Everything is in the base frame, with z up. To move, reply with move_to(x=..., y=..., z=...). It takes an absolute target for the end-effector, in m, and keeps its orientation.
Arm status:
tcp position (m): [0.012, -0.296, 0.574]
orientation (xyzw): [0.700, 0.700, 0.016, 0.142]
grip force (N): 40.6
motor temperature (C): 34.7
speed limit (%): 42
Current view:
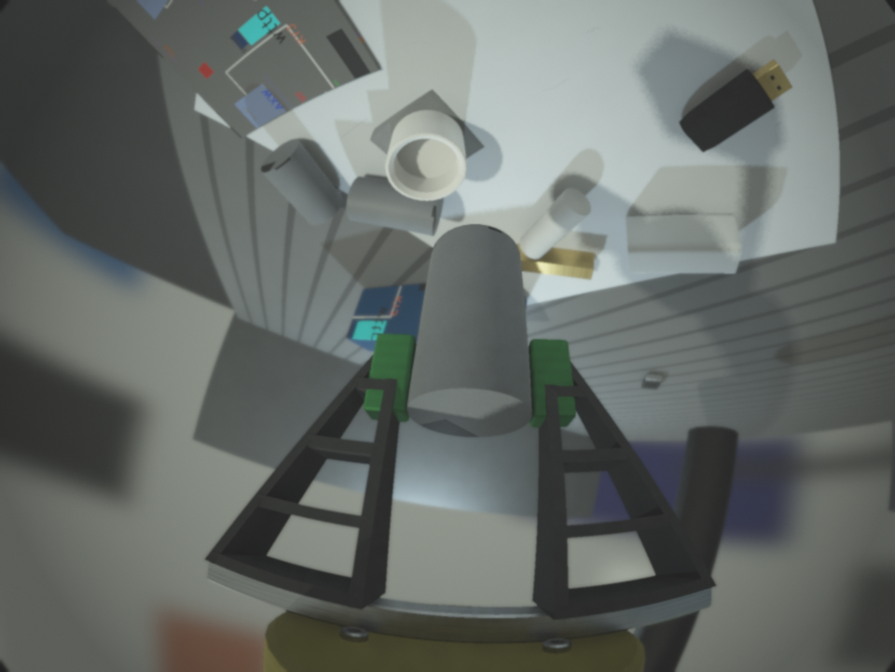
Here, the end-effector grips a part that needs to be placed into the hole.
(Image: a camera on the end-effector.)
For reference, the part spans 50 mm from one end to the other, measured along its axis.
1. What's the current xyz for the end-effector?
[0.012, -0.296, 0.574]
